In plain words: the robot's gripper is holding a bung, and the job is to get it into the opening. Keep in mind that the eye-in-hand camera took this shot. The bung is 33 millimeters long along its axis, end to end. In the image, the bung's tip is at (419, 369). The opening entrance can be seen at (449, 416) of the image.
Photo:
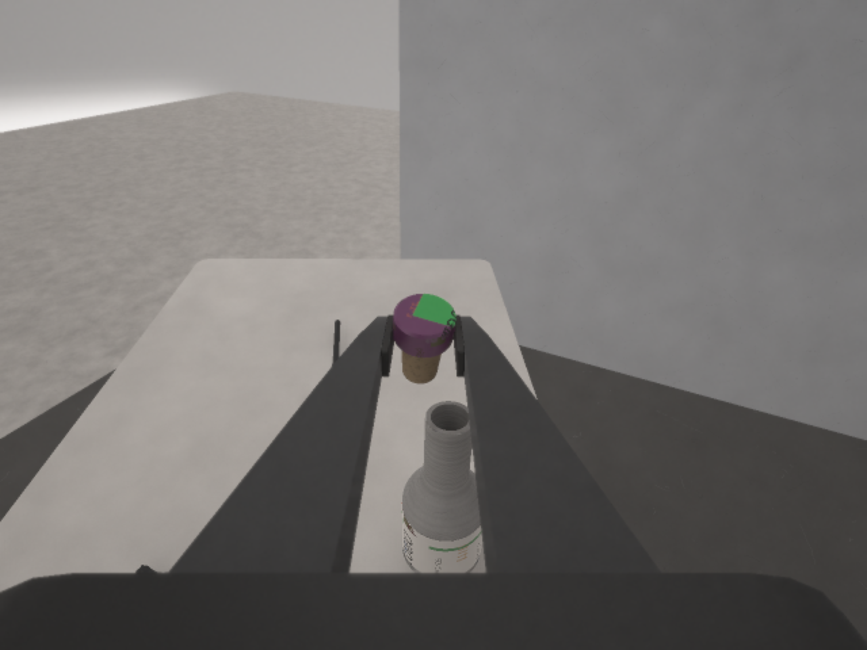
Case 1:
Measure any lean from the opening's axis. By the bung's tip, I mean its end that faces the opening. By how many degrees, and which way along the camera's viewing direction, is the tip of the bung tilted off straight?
15° away from the camera

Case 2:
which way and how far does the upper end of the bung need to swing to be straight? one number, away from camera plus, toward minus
+15°

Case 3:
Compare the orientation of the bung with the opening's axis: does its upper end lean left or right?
right

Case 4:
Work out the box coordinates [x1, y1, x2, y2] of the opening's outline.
[430, 404, 469, 430]

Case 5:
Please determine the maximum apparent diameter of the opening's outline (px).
38 px

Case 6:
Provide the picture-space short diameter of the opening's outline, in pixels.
26 px

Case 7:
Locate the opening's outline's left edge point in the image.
(430, 416)

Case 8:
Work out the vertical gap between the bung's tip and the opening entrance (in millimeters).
25 mm

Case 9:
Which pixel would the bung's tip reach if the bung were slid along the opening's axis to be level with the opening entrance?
(418, 414)

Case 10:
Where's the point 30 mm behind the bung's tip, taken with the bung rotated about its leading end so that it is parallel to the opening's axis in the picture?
(421, 306)
